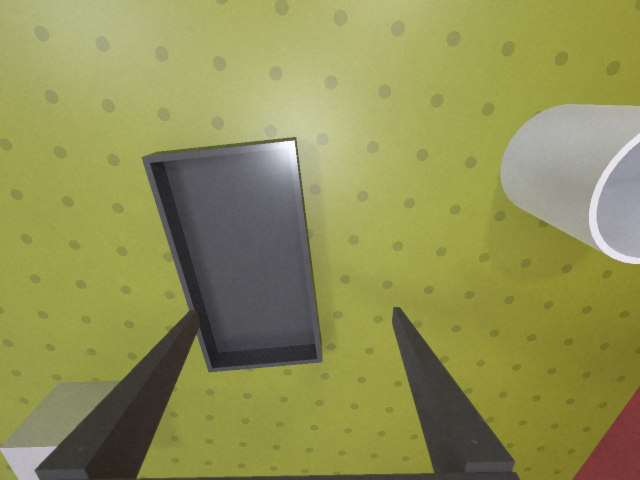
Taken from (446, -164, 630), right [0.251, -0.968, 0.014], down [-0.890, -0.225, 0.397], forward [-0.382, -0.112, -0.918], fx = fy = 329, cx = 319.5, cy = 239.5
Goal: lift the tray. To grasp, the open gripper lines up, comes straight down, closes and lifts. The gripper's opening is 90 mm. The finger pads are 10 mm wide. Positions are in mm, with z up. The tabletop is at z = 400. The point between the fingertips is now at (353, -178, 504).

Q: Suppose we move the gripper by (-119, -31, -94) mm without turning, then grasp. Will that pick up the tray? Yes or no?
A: No

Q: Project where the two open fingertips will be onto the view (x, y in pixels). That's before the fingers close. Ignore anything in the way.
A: (254, 367) and (357, 365)
